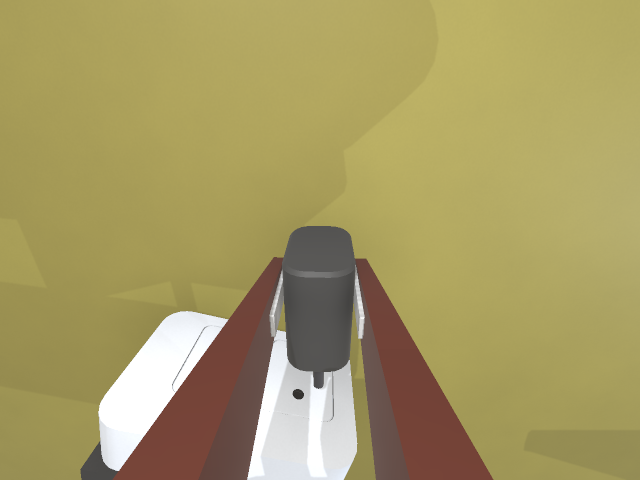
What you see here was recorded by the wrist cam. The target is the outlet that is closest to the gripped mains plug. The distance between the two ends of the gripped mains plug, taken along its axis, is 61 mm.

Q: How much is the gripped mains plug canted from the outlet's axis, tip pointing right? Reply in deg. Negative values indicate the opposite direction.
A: +14
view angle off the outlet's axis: 42°
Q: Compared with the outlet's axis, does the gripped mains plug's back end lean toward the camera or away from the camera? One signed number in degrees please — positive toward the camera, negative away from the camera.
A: +4
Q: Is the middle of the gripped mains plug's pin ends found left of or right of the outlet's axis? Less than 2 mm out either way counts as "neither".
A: right
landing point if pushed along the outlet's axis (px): [315, 376]
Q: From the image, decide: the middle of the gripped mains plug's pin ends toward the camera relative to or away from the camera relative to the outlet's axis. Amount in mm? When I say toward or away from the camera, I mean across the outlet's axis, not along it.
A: 2.9 mm away
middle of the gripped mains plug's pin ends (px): [319, 366]
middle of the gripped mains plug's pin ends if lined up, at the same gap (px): [303, 365]
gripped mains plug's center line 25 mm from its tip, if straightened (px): [334, 323]
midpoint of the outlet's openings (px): [300, 375]
